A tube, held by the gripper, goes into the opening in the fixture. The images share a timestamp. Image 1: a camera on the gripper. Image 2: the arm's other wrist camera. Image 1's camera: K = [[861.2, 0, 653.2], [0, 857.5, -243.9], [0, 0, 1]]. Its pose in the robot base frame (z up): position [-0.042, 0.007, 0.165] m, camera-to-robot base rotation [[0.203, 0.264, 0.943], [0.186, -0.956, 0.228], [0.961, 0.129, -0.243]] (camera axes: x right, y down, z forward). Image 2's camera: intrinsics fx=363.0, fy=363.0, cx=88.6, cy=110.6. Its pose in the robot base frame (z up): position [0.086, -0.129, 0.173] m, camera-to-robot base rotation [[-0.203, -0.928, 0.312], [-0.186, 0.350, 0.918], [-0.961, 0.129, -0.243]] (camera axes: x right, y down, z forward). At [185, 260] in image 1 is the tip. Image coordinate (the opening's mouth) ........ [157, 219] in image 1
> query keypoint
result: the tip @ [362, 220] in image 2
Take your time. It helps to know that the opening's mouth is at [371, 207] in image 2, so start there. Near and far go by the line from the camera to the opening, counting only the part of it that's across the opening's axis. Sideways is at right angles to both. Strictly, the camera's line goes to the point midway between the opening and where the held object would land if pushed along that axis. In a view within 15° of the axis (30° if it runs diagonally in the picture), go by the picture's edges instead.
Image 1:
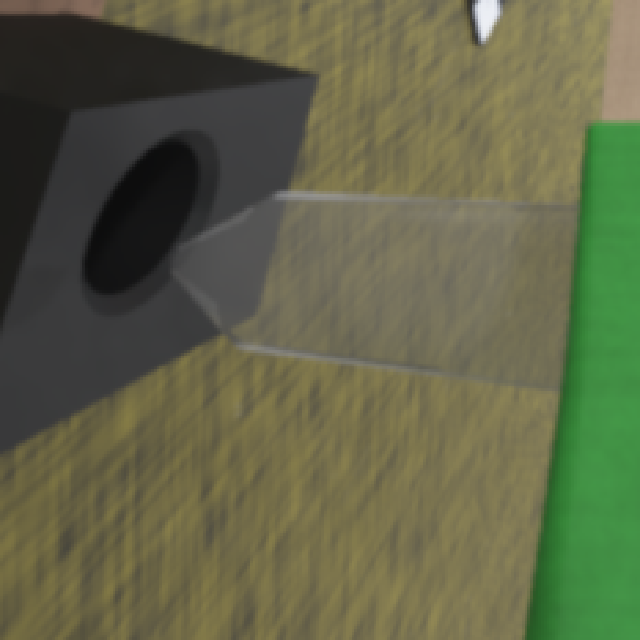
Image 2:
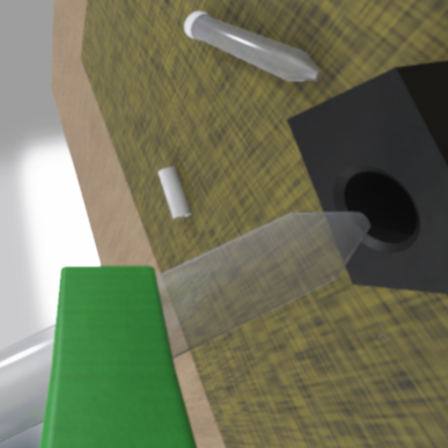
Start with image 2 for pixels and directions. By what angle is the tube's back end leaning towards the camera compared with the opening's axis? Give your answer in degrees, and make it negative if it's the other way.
-15
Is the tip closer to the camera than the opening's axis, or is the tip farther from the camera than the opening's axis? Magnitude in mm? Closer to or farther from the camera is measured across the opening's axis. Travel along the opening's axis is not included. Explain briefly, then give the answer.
Image 2: tip at [362, 220], opening at [371, 207]
Image 1: tip at [185, 260], opening at [157, 219]
Let g be the gap along the axis, d the offset away from image 2's camera, and s the offset downward in image 2
s ≈ 2.4 mm
In image 2 it looks 3.3 mm out along the axis: 0.67 g + 0.74 d - 0.01 s = 3.3
In image 1 it looks 6.0 mm out along the axis: 0.82 g - 0.28 d - 0.5 s = 6.0
Solving: g = 7.9 mm, d = -2.6 mm
So: closer, 2.6 mm
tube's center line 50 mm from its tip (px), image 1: [496, 287]
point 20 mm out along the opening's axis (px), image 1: [277, 256]
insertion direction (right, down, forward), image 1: [-0.96, -0.13, 0.24]
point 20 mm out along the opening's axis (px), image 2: [314, 222]
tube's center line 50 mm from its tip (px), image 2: [194, 300]
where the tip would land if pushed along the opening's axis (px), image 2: [384, 214]
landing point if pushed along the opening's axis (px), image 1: [139, 245]
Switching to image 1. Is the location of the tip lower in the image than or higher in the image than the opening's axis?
lower
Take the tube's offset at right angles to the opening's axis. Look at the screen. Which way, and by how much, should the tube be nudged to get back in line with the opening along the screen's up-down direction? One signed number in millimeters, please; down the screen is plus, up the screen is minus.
-3.5 mm
